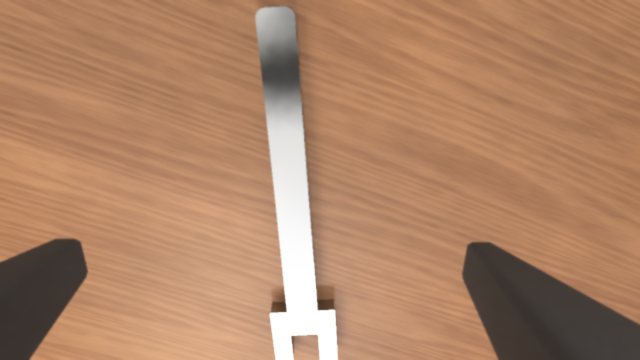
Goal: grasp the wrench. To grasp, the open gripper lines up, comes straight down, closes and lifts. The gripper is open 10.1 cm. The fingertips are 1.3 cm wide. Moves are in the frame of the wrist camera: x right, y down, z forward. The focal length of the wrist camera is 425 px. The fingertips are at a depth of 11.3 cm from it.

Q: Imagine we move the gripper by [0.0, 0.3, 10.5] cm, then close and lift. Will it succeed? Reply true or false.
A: true

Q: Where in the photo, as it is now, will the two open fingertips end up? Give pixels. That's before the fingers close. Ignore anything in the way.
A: [198, 225] and [395, 227]

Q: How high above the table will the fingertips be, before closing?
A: 0.7 cm
